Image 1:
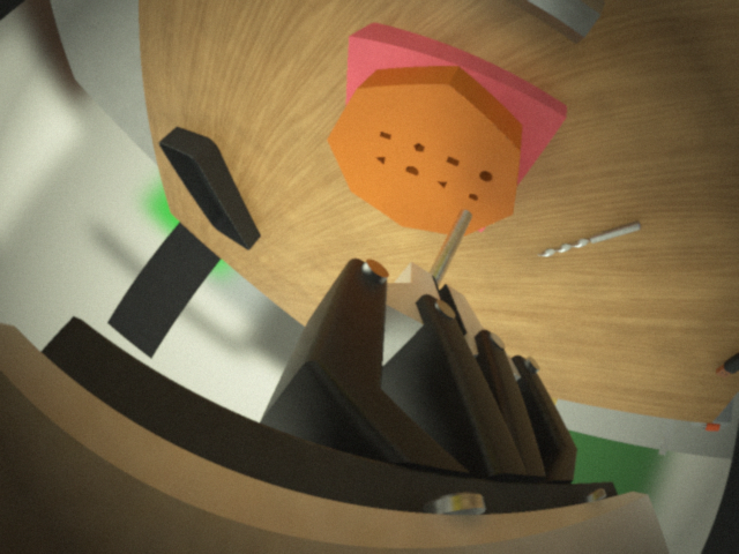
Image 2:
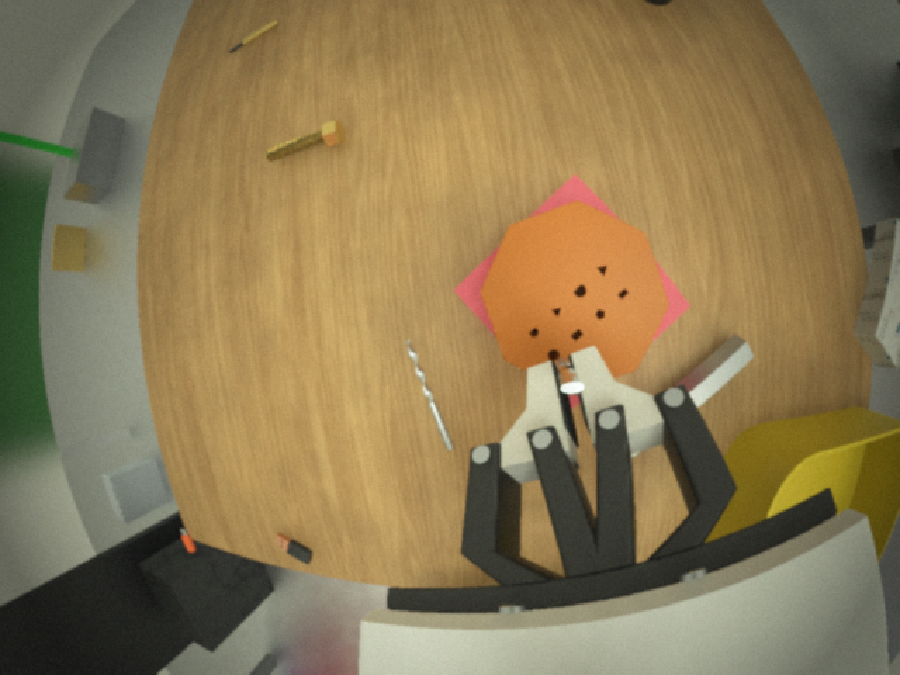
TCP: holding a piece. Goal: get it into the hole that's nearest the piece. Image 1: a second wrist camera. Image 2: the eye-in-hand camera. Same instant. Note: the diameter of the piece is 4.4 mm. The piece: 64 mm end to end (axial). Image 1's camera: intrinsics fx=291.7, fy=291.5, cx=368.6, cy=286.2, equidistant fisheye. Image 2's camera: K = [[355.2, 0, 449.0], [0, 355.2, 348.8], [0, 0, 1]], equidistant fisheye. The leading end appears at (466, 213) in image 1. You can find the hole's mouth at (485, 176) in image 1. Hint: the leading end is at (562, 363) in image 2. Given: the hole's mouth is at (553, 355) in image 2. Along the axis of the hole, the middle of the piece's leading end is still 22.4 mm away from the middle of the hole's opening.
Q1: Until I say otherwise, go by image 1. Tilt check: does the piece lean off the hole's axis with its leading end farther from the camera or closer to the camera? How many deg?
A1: closer, 4 deg
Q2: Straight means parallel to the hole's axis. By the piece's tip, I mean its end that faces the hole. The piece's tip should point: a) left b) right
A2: a
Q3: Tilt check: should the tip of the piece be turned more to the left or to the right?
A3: left
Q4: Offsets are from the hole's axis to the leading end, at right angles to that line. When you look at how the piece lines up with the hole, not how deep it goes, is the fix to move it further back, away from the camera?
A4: Yes
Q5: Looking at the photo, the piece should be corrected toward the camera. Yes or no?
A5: No
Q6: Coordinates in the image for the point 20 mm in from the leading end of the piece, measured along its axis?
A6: (441, 264)
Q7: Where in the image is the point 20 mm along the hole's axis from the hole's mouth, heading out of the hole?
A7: (476, 215)
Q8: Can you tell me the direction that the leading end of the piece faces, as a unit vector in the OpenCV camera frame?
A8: [0.49, -0.83, 0.25]
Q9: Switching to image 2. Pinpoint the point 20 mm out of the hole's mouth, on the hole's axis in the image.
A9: (553, 365)
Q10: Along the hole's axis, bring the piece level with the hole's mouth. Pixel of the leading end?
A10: (562, 352)
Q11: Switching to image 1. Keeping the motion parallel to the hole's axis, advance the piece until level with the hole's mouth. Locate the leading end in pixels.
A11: (478, 169)
